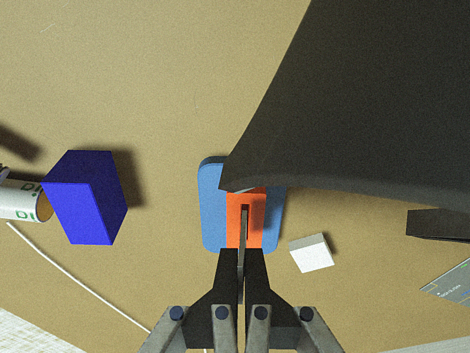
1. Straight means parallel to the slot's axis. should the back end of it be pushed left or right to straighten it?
right

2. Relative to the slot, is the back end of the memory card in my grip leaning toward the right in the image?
No

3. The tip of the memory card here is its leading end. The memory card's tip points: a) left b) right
b

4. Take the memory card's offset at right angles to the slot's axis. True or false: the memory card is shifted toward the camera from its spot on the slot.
True

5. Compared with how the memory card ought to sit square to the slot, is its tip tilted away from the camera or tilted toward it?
Away from the camera
